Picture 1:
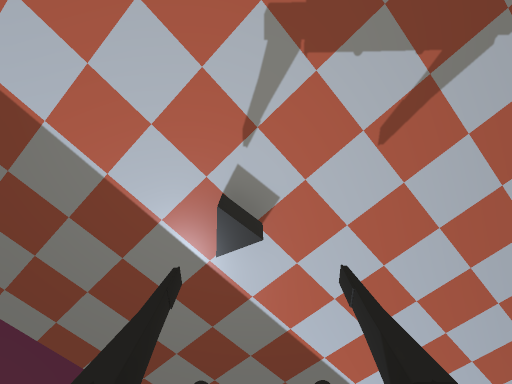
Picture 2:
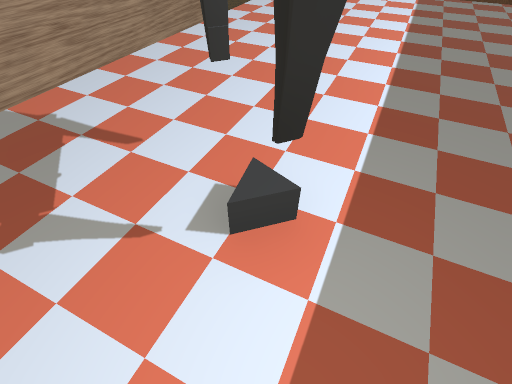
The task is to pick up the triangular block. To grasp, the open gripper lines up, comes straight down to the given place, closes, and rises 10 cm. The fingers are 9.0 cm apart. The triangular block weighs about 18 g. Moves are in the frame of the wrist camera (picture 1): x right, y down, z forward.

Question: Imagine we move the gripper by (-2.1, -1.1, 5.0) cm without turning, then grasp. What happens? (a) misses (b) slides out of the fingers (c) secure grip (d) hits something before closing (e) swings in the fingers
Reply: c

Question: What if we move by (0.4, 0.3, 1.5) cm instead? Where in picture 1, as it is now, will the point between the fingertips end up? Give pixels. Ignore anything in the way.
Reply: (266, 271)

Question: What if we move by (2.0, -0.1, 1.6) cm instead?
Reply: (291, 264)

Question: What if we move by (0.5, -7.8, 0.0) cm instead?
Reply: (268, 137)

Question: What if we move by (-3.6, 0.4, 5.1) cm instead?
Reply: (213, 258)

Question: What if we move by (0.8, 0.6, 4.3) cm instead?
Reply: (270, 263)

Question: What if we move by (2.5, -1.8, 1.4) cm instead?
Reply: (299, 237)

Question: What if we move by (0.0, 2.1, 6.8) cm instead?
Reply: (258, 272)
